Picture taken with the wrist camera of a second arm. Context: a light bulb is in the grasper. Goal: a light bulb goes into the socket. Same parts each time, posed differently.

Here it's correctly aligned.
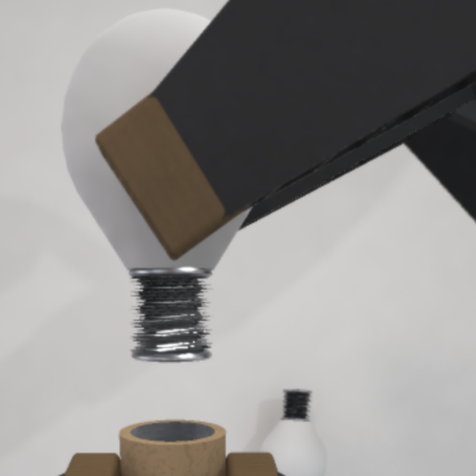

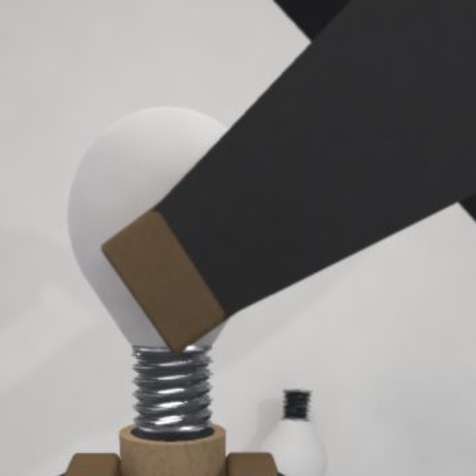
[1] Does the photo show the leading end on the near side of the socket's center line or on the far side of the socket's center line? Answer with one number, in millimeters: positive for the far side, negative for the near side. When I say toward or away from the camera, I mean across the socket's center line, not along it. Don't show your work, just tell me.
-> 0.0

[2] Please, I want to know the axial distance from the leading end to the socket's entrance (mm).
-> 1.1
